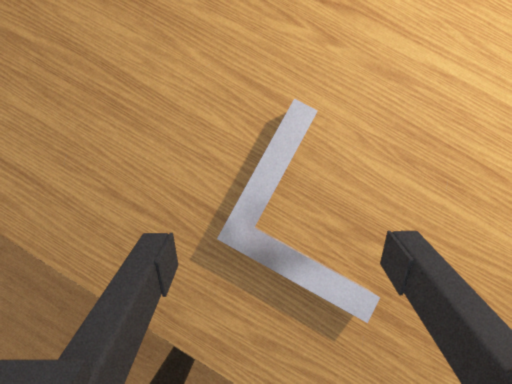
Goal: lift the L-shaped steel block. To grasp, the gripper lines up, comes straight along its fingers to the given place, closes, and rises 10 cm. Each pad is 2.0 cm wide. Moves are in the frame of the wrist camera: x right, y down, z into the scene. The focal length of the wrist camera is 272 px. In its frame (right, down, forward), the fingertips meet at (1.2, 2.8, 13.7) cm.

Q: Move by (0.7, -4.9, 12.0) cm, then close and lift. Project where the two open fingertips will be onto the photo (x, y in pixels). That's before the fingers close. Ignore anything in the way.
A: (221, 170) and (331, 169)

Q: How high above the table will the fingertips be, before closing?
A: 2.8 cm

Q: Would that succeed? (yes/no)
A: no
